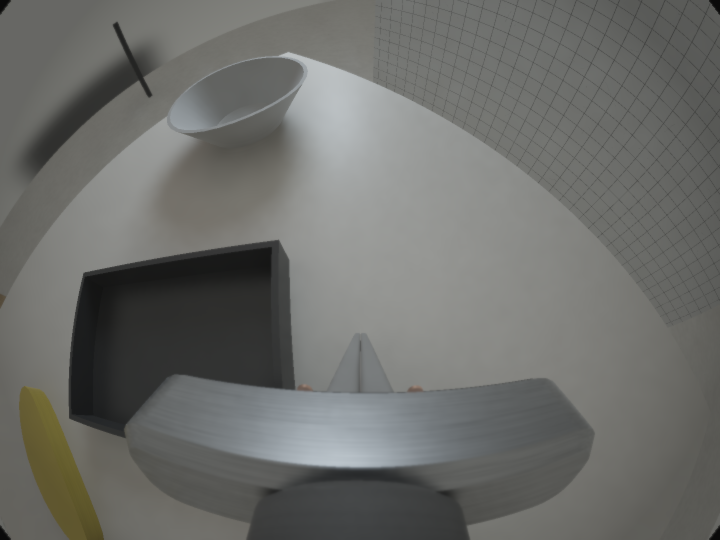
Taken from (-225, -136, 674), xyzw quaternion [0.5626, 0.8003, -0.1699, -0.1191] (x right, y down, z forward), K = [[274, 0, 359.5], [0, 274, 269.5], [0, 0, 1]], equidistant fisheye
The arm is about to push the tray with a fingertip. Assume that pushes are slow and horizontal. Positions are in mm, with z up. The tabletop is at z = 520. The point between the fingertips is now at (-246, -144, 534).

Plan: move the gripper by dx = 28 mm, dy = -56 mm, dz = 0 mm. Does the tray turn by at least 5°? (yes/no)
no

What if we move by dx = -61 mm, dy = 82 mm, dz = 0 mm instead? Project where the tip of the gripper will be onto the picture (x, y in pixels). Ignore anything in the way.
(519, 284)

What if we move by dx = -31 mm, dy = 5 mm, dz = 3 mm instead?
(389, 287)
